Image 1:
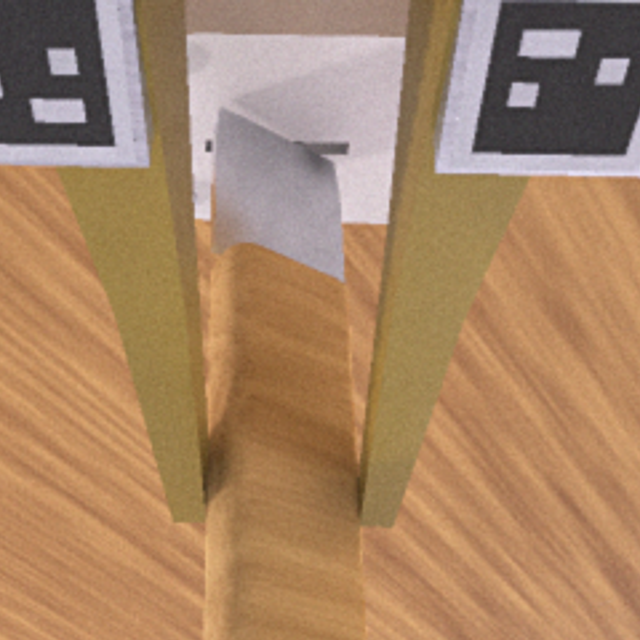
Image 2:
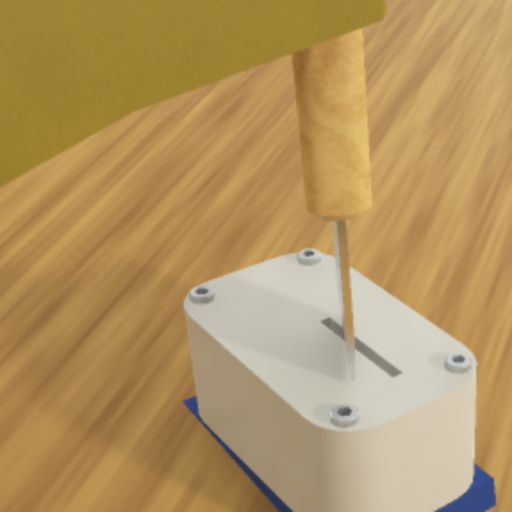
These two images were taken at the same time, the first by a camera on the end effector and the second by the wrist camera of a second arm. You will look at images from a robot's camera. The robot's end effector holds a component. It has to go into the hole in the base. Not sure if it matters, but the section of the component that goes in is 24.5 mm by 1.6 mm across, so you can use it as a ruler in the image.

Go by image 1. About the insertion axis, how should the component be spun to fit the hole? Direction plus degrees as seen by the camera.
CCW 30°
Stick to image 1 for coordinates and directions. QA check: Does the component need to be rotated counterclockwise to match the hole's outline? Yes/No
Yes
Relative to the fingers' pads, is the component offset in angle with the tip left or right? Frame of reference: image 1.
left
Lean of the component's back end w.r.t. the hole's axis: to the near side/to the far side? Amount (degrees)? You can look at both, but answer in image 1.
0°
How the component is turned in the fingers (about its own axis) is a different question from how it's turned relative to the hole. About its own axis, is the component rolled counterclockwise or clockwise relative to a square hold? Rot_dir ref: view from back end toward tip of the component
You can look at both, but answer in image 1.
clockwise
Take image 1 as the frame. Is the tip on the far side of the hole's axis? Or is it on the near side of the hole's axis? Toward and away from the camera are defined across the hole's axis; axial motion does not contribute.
near side
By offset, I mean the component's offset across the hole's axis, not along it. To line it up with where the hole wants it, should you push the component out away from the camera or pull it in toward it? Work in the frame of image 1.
Push out
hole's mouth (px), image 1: (276, 147)
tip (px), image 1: (277, 136)
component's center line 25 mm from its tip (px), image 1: (279, 242)
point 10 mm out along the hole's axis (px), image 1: (275, 188)
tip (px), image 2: (348, 348)
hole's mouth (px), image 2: (359, 346)
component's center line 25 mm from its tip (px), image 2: (339, 235)
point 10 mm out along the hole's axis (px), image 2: (358, 303)
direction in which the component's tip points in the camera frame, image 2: [-0.01, 0.86, 0.51]
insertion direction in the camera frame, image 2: [-0.03, 0.84, 0.54]
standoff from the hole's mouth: 0.5 mm
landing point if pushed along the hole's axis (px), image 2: (348, 350)
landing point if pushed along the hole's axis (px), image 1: (277, 134)
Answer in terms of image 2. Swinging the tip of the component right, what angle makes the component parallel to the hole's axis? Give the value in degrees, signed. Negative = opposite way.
-1
